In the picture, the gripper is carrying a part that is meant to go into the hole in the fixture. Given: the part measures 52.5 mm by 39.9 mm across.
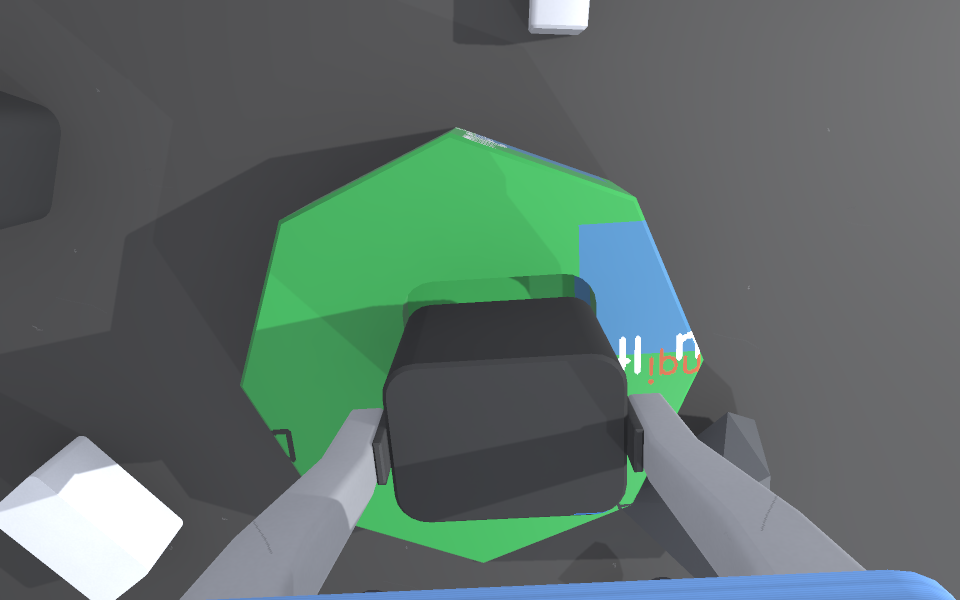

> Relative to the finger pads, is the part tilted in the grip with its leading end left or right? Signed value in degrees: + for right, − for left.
0
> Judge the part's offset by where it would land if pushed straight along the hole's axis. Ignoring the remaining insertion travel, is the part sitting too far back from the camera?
Yes.
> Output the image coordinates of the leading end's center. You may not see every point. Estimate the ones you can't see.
[502, 366]
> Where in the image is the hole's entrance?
[501, 348]
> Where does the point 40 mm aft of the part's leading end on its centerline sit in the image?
[507, 440]
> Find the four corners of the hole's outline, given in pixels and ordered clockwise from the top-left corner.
[399, 283], [596, 271], [597, 409], [414, 419]
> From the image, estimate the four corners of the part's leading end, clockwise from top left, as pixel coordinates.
[406, 308], [591, 297], [593, 421], [420, 430]
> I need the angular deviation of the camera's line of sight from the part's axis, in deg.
24°
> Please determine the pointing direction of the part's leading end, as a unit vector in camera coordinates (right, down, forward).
[0.01, -0.31, 0.95]
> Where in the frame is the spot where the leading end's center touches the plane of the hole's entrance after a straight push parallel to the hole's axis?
[502, 353]
